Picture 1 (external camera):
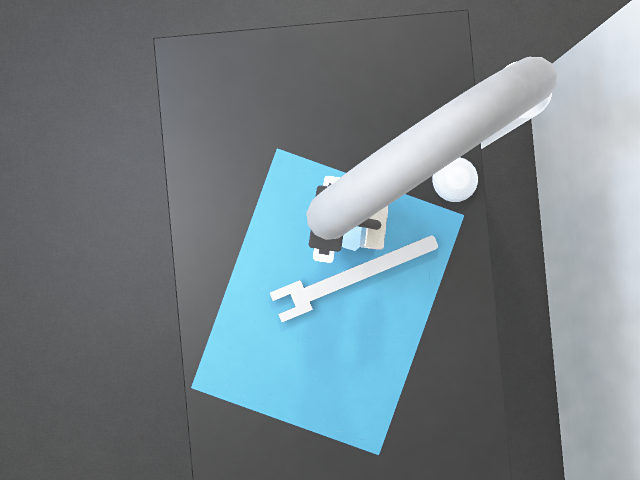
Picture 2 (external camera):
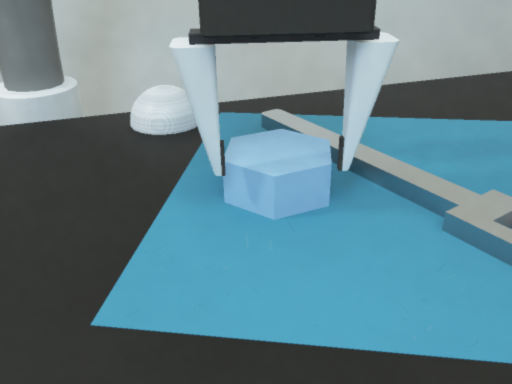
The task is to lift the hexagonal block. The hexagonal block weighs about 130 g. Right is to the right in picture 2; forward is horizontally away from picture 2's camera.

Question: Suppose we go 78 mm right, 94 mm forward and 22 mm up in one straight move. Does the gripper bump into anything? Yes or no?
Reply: No
